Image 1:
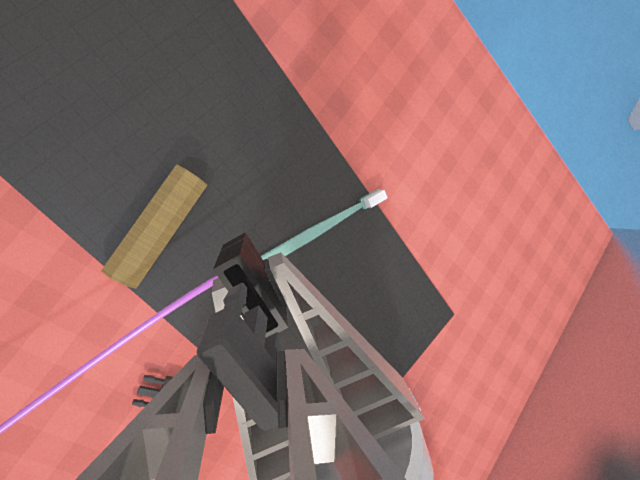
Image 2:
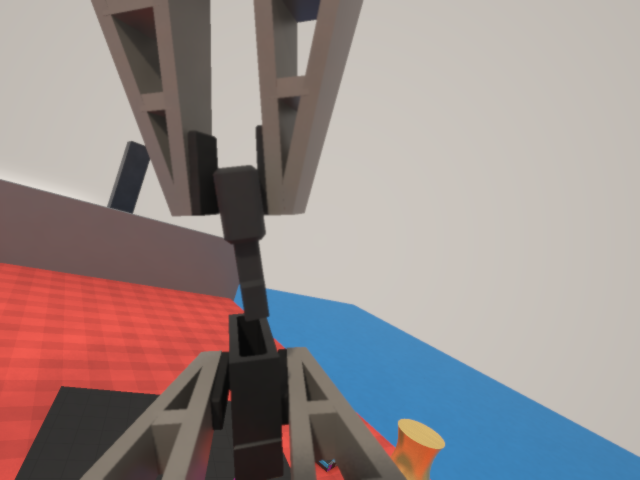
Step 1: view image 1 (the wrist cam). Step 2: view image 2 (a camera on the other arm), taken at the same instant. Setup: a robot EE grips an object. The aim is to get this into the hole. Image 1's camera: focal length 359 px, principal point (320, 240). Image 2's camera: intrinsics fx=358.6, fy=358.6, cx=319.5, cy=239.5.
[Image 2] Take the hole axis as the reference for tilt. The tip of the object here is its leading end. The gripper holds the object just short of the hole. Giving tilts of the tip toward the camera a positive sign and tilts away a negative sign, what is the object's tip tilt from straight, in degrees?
-4°

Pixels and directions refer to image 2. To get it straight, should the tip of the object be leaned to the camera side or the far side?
Lean it 4° to the camera side.

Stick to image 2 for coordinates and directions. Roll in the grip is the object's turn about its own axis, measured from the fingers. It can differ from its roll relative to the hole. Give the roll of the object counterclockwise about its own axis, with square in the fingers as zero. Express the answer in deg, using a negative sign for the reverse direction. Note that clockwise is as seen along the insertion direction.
30

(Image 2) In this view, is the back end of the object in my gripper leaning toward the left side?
Yes

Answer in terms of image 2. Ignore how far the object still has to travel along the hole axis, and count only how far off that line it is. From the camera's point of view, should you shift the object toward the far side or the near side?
The far side

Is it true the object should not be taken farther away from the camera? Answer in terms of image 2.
No
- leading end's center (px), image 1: (256, 314)
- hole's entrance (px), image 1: (251, 299)
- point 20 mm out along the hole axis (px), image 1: (248, 331)
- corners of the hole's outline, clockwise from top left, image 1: (222, 271), (237, 262), (279, 325), (265, 333)
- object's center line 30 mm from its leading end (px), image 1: (244, 387)
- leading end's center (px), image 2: (253, 300)
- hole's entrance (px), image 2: (250, 332)
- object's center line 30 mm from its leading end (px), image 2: (233, 171)
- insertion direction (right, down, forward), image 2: [0.02, 0.99, 0.12]
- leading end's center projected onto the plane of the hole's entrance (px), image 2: (254, 334)
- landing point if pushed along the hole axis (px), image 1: (257, 302)
